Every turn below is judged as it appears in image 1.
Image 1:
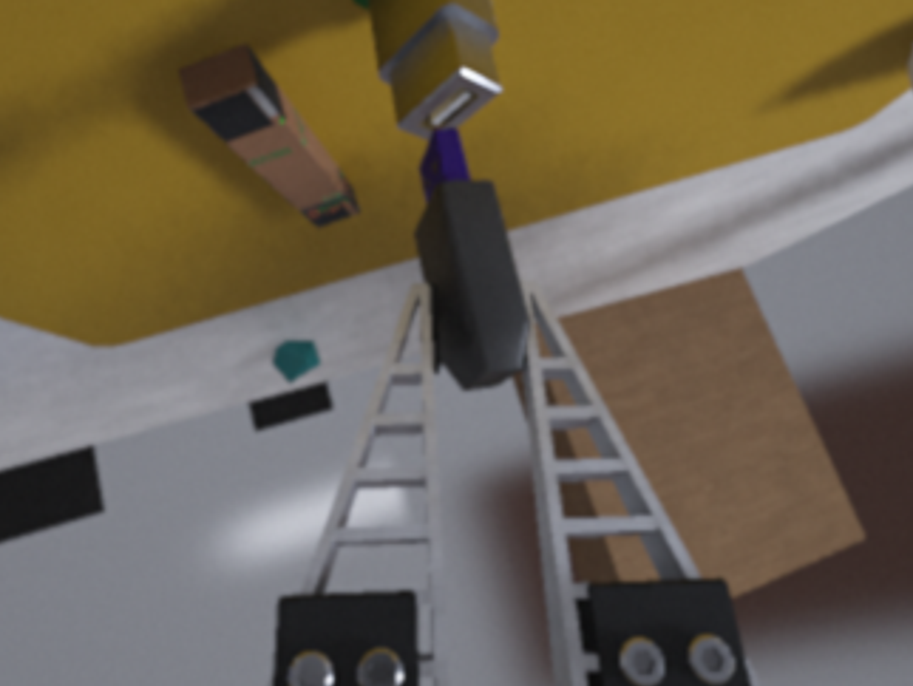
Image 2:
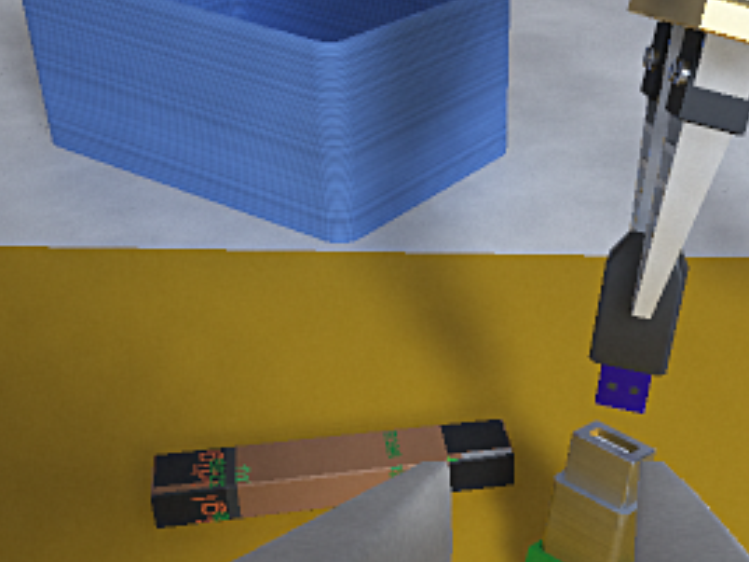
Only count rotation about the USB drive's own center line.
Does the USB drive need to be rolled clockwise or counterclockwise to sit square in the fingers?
counterclockwise
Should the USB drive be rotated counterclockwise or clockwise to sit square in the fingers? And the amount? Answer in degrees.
counterclockwise, 13°
